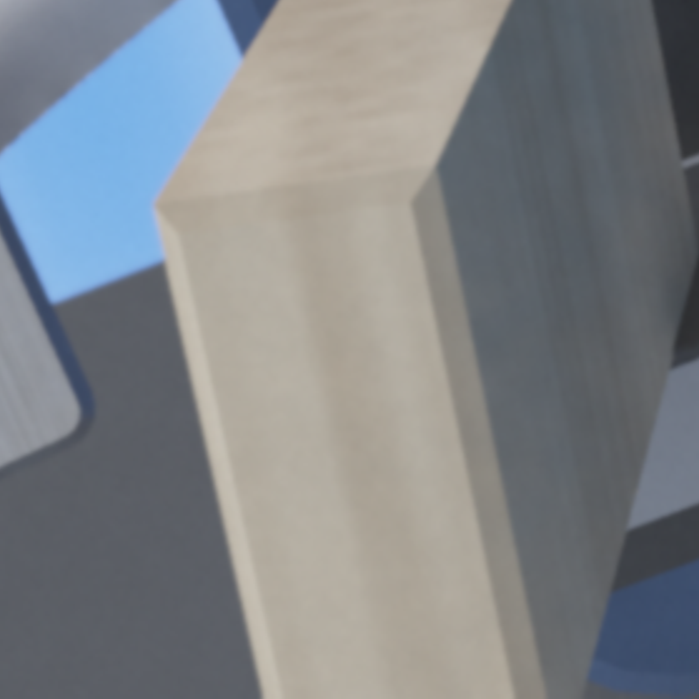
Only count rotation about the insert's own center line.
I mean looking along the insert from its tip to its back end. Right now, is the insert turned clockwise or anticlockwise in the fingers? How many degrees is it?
12° clockwise
